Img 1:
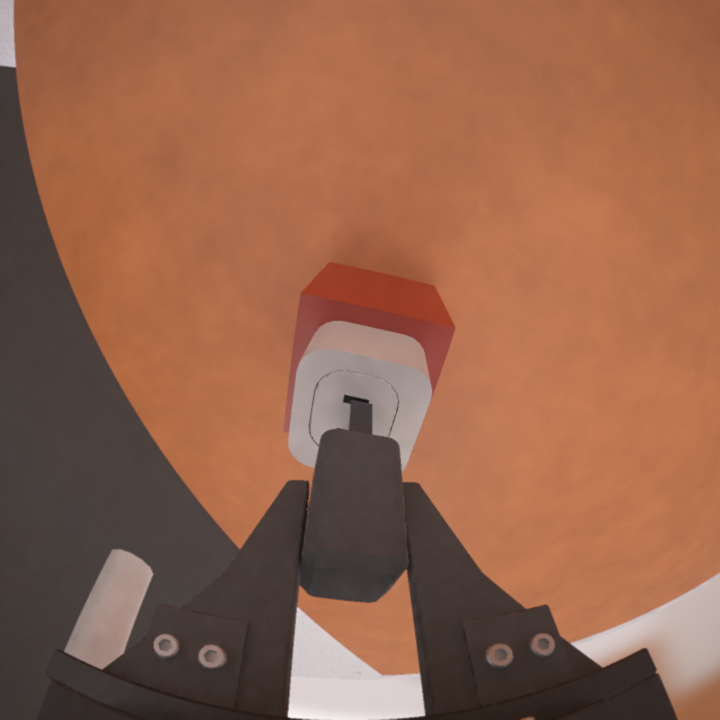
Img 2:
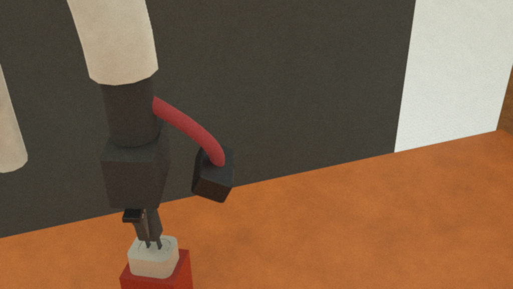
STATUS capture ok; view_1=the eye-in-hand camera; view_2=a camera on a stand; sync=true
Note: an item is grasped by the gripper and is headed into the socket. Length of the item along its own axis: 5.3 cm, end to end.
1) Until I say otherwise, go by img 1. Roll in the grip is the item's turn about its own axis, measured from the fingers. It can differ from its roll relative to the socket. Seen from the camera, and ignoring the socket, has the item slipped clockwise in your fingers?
Yes
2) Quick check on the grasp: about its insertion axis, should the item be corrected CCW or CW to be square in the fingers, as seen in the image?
CCW
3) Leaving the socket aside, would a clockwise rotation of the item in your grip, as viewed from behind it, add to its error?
Yes
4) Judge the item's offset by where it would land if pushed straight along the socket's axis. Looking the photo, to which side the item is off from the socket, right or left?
Right
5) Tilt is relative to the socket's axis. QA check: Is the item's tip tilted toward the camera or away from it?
The tip is tilted 5° toward the camera.
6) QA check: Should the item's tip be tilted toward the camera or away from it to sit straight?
The tip should be tilted 5° away from the camera.
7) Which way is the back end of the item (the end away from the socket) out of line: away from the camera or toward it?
Away from the camera
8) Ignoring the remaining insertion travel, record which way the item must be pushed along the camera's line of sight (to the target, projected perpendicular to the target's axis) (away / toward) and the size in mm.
Away, 1 mm
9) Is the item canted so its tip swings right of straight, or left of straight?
Left
